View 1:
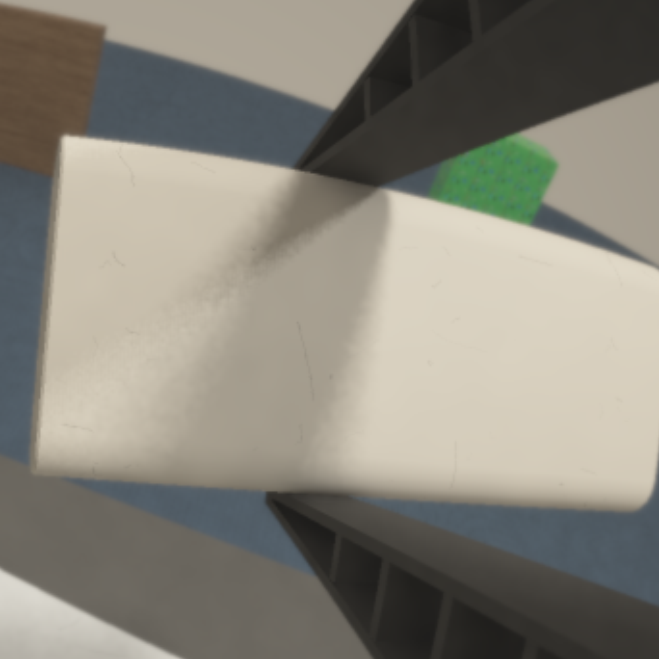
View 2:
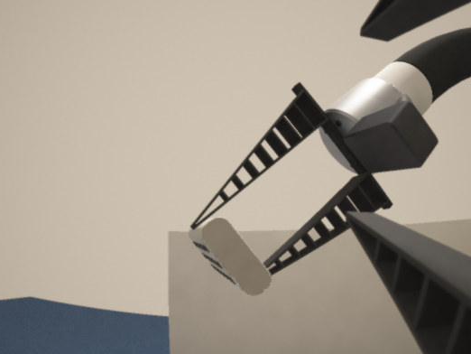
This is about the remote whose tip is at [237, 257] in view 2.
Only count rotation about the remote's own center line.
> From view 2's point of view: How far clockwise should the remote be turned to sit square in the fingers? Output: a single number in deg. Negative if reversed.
-1
